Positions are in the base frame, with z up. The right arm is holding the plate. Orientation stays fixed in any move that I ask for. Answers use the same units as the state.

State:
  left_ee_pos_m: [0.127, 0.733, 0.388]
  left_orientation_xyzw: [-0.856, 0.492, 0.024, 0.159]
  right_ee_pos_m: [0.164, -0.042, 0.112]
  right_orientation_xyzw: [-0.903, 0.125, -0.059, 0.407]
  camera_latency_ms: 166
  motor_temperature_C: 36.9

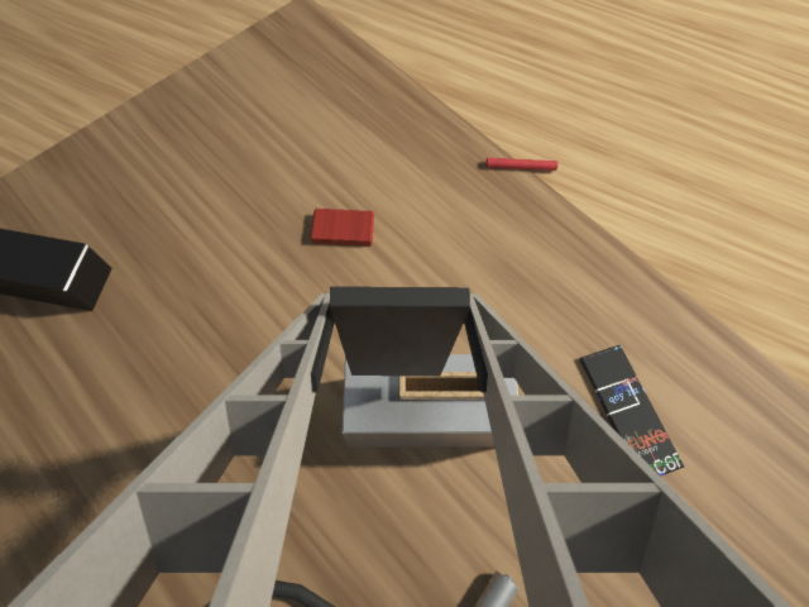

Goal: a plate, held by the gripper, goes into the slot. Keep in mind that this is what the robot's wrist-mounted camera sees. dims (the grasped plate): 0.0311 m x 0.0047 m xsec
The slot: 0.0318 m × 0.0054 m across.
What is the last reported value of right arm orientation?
[-0.903, 0.125, -0.059, 0.407]

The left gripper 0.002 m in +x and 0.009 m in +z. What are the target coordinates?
[0.129, 0.733, 0.397]
